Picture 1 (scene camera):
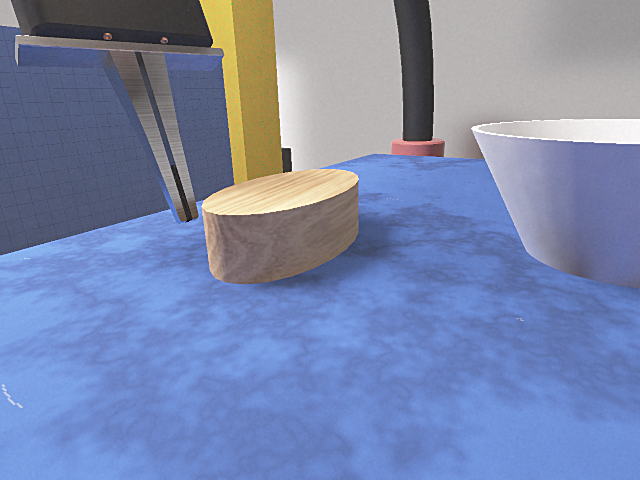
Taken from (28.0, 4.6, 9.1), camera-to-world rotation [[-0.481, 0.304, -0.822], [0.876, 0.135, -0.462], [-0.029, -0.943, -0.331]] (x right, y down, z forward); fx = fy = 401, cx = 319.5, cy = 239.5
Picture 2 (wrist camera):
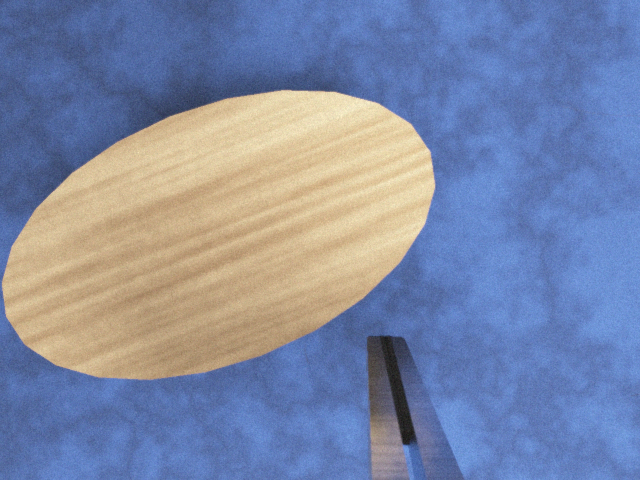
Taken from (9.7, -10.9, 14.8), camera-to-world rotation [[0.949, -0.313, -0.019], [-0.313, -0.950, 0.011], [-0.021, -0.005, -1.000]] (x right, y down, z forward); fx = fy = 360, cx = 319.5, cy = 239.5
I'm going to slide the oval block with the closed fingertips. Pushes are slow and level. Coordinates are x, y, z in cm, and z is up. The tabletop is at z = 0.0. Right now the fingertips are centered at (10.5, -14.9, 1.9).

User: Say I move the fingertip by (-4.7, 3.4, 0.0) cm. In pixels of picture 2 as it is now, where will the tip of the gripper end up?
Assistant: (230, 290)

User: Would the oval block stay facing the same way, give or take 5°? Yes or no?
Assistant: No

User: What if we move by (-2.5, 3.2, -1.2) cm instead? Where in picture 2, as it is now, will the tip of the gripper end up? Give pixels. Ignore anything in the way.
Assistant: (293, 274)

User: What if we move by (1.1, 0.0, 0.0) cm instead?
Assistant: (414, 332)

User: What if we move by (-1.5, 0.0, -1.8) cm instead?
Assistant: (341, 341)
